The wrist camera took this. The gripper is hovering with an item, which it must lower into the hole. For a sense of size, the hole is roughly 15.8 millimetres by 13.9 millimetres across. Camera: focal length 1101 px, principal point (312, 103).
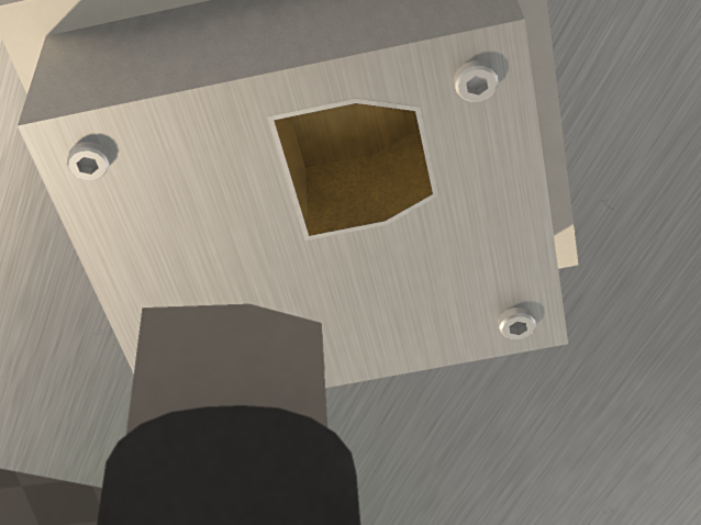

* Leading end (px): (237, 371)
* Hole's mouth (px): (357, 166)
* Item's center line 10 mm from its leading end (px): (234, 481)
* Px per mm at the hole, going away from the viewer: 7.7
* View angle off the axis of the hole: 38°
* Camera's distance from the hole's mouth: 11.3 cm
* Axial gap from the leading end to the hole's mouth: 31 mm
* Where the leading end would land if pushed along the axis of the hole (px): (243, 138)
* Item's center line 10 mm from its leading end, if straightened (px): (234, 481)
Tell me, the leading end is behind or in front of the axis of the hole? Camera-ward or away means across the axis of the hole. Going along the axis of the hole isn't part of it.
In front
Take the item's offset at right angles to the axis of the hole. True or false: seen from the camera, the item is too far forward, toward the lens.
True
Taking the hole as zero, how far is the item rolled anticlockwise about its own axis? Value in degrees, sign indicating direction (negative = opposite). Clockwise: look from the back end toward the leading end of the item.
-12
